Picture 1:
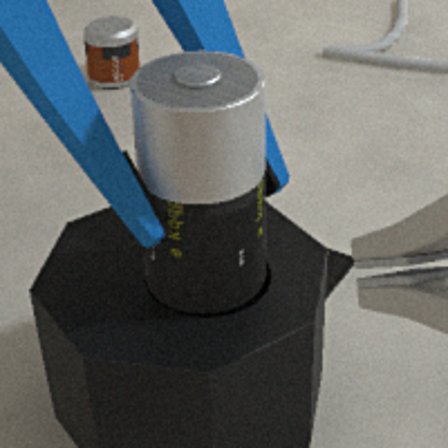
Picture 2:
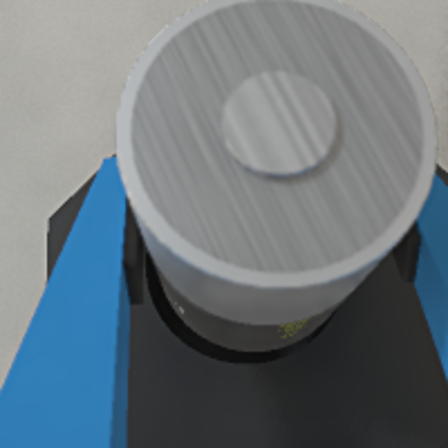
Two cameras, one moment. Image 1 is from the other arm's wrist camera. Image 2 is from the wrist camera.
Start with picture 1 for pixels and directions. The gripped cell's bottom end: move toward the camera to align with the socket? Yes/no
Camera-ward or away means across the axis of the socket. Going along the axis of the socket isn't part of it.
no
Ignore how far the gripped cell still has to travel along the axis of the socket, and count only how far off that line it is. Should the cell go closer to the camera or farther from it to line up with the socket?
Farther
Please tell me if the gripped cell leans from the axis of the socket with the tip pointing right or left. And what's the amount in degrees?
0 deg
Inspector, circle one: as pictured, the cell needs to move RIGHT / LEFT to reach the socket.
Right
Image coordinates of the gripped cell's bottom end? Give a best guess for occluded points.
(205, 275)
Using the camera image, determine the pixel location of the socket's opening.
(208, 276)
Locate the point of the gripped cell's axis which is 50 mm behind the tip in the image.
(198, 117)
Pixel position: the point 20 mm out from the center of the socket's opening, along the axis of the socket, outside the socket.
(205, 217)
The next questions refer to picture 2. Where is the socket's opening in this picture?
(246, 263)
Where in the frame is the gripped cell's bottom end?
(253, 258)
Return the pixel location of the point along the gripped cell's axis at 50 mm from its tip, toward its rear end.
(271, 162)
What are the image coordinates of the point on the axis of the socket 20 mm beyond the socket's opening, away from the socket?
(250, 236)
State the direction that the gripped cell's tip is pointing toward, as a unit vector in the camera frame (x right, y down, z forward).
[-0.01, 0.39, 0.92]
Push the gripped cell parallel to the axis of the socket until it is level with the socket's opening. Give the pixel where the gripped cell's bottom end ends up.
(253, 259)
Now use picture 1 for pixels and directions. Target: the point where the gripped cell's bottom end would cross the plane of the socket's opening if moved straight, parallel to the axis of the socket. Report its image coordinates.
(205, 279)
